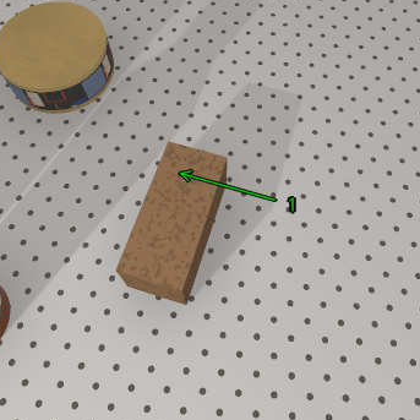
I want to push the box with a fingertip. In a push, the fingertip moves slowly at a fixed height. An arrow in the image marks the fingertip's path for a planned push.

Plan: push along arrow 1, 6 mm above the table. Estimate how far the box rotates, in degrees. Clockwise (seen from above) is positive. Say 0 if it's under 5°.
-46
